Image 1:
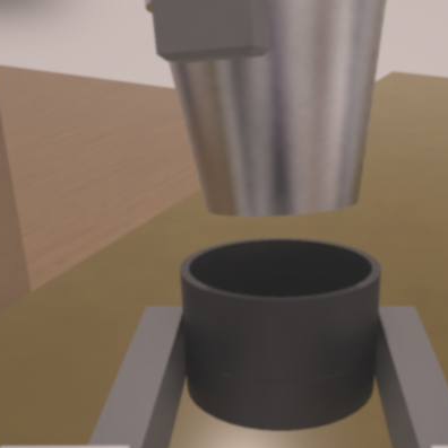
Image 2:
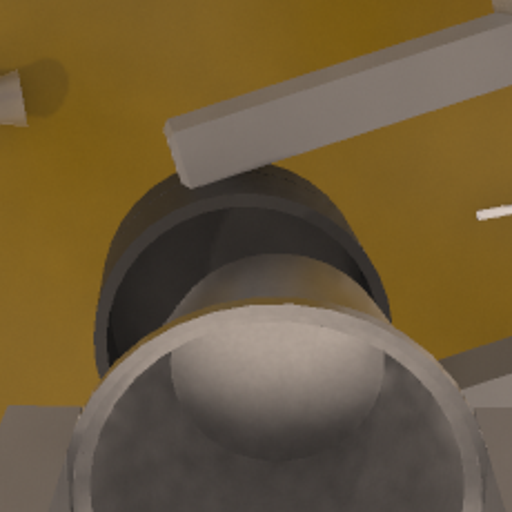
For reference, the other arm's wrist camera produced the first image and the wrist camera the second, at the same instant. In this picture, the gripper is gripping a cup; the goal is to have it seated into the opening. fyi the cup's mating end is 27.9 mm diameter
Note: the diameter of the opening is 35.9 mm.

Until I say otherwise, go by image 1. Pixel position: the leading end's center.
[282, 204]

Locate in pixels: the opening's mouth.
[280, 264]

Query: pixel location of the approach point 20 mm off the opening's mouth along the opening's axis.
[280, 161]

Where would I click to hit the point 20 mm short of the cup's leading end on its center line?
[275, 90]

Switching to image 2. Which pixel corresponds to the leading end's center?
[277, 362]

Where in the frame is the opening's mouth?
[244, 342]

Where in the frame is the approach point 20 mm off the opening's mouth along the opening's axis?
[253, 393]

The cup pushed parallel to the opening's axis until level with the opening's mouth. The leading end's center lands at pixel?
[269, 332]

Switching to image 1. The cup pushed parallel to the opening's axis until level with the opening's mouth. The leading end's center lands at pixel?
[282, 270]

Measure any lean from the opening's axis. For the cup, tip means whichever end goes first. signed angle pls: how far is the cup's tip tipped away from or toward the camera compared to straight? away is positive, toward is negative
-6°

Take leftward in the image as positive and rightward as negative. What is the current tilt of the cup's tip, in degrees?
-3°

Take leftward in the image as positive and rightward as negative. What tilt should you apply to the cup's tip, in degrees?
3°

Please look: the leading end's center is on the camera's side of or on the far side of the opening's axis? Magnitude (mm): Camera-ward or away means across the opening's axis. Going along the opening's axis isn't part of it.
3.6 mm to the camera's side

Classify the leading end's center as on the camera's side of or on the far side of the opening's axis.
camera's side

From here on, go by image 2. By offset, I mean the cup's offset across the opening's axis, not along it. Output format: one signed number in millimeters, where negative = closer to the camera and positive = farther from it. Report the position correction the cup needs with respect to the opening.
0.6

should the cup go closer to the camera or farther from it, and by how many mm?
farther from the camera, 0.6 mm
